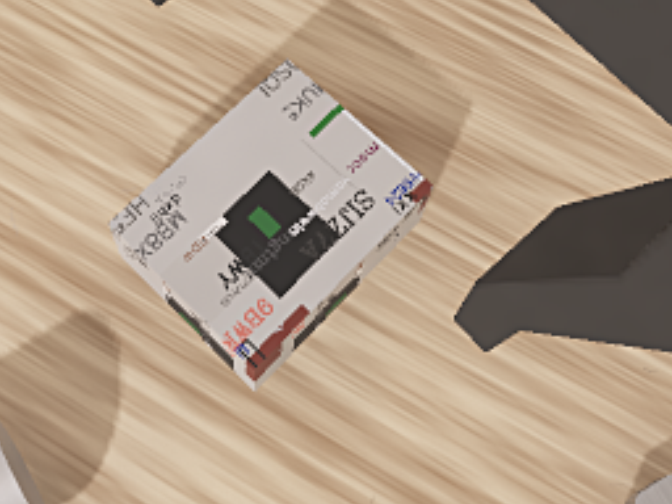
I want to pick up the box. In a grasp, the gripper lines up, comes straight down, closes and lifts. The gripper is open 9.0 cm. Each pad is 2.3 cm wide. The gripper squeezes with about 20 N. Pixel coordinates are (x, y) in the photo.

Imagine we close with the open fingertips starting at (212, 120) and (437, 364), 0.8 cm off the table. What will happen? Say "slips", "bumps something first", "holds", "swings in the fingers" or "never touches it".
holds
